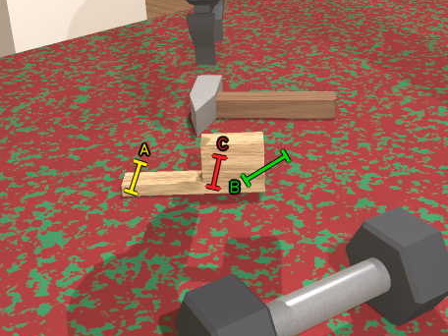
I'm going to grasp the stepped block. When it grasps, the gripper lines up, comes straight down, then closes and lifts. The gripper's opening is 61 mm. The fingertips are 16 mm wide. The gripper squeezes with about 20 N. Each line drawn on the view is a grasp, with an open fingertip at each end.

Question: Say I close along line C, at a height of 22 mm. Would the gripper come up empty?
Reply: No
